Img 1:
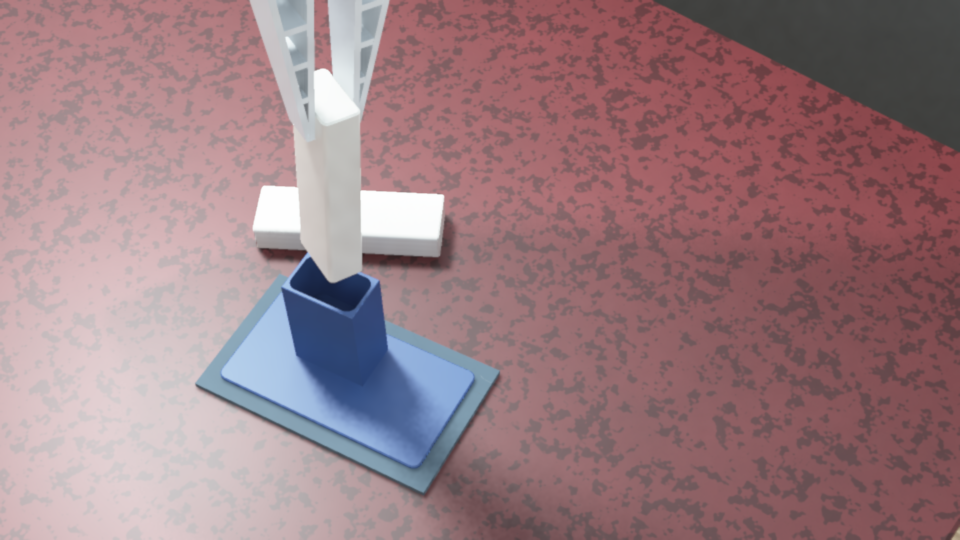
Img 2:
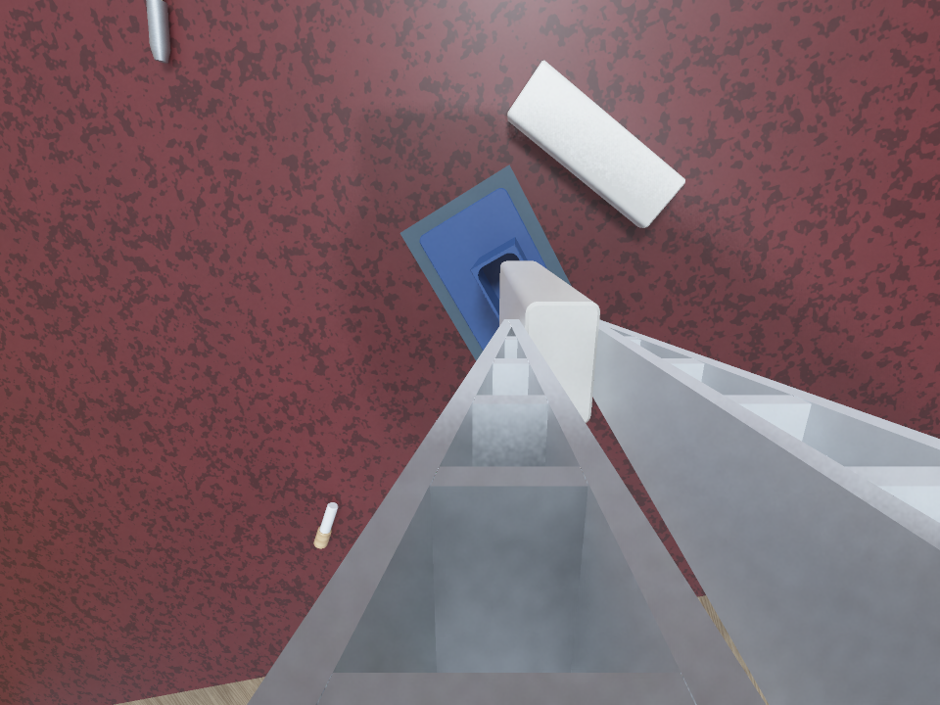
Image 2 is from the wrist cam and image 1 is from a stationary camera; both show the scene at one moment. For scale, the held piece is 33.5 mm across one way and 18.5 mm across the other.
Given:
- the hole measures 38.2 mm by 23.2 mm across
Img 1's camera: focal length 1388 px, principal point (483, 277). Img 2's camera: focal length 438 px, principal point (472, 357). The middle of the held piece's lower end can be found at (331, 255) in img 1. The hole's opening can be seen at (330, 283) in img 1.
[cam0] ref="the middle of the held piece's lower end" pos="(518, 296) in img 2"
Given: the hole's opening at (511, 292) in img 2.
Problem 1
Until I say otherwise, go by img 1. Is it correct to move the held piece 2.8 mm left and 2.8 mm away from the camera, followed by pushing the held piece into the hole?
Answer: No. That move goes the wrong way. Swing the held piece's tail end 4.7 deg left and 2.9 deg toward the camera, pivoting on its leading end. Turn it 29.9 deg counterclockwise, as seen from its tail end. Shift the held piece 2.8 mm left and 2.8 mm toward the camera. Then slide it straight in.
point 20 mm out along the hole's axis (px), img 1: (326, 259)
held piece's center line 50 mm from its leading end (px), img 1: (328, 184)
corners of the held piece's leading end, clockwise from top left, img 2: (502, 262), (537, 262), (534, 328), (500, 328)
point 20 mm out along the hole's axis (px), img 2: (511, 300)
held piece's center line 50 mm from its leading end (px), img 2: (532, 319)
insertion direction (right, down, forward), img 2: [0.09, -0.32, 0.94]
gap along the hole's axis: 18.4 mm
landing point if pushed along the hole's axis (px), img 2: (518, 289)
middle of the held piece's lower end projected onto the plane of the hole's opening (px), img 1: (335, 278)
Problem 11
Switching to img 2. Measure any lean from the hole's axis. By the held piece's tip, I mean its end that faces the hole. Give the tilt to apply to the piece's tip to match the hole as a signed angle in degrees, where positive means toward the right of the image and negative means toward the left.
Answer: +5.4°
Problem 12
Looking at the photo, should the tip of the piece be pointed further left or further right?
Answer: It should be pointed further right.
